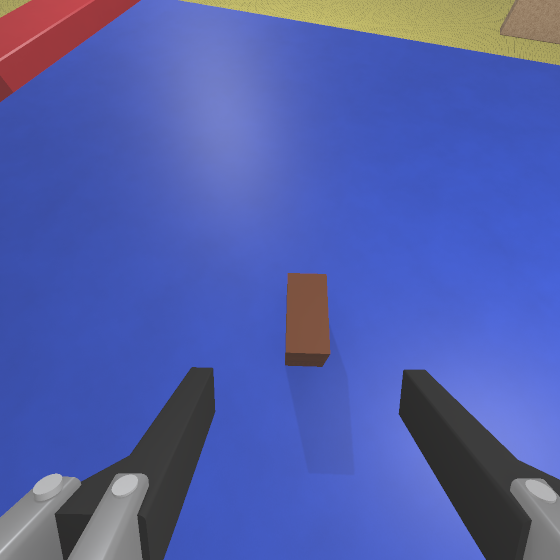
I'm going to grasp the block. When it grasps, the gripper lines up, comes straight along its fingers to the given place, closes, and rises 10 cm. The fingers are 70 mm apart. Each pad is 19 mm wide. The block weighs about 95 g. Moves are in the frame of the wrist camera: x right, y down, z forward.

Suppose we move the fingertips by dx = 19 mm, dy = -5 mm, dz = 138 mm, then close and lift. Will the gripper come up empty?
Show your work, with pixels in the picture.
Open fingertips: (272, 322) and (355, 323)
Their height above the table: 27 mm
Way in: clear.
The fingers overlap it by 33 mm from their tips.
Width at the pads: 34 mm
Once gripped, the pads press on it head-on.
Weight: about 95 g
Center of mass: (305, 320)
The pads can hold that.
Answer: No

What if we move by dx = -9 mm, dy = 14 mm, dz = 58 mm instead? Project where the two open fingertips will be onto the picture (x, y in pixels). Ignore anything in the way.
(220, 376) and (342, 377)

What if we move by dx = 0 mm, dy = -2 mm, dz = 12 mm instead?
(220, 374) and (388, 376)

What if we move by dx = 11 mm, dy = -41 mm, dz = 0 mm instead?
(242, 282) and (429, 283)

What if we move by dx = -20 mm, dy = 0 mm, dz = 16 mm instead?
(175, 377) and (338, 379)
